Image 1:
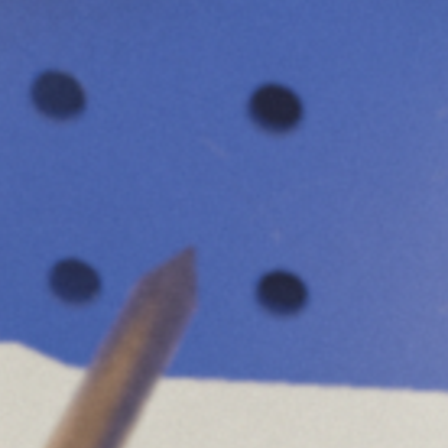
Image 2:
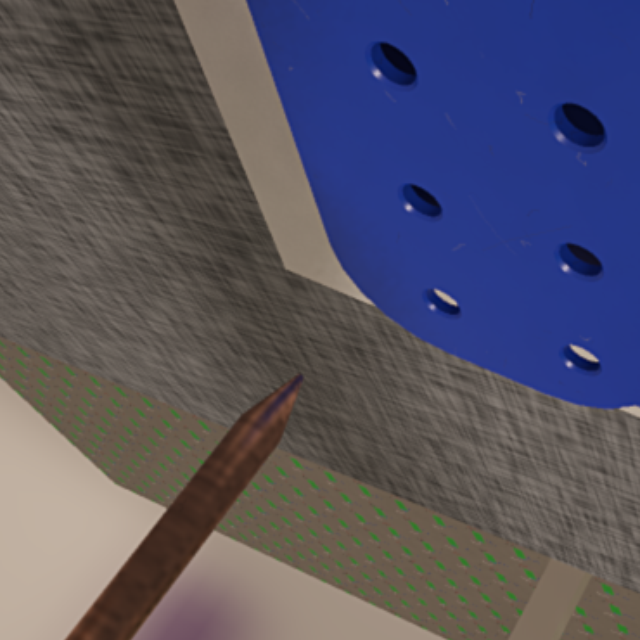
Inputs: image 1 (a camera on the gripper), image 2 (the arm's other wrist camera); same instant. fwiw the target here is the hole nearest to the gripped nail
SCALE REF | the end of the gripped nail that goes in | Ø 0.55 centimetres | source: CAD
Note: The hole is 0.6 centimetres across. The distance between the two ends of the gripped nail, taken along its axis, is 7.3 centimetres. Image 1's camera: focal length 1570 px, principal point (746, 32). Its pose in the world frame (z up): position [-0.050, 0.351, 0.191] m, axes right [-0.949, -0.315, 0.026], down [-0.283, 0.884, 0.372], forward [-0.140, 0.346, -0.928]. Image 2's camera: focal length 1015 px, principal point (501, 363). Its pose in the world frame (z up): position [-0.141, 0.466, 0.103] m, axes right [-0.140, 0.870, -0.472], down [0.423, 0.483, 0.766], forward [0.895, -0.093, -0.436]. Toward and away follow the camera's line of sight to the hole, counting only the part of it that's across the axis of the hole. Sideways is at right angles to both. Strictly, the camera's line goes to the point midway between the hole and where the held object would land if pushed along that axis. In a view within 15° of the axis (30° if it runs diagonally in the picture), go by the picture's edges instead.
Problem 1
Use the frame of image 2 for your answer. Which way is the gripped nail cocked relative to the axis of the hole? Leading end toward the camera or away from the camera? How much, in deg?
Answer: 2 deg away
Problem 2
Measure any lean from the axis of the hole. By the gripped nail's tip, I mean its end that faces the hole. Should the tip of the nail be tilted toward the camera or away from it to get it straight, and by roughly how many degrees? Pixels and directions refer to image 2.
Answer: Toward the camera, 2°
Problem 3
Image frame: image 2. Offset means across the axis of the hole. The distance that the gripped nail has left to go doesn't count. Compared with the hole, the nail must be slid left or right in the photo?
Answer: Left
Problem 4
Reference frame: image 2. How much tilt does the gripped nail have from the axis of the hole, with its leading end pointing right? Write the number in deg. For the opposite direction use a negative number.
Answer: 2
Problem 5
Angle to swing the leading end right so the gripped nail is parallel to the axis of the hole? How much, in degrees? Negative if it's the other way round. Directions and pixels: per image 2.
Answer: -2
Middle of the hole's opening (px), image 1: (273, 110)
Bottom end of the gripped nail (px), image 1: (191, 249)
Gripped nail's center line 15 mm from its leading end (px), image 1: (144, 337)
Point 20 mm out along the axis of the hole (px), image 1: (222, 195)
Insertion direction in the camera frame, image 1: [-0.03, -0.37, 0.93]
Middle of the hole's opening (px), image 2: (420, 203)
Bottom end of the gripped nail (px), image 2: (301, 375)
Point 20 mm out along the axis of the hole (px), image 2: (338, 315)
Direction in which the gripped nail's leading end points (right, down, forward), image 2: [0.48, -0.74, 0.47]
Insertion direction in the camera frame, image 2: [0.47, -0.77, 0.44]
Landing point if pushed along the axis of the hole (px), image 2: (424, 205)
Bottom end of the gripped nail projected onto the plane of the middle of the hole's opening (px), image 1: (272, 115)
